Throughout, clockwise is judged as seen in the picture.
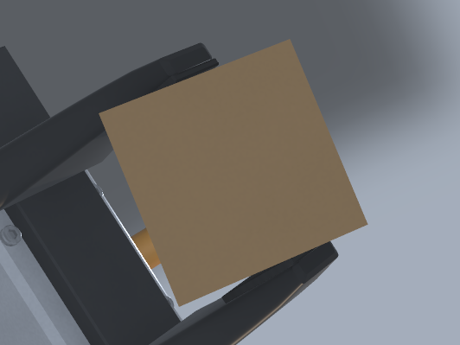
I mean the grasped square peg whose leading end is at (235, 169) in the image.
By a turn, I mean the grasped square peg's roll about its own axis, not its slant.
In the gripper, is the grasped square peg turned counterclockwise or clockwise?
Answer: clockwise
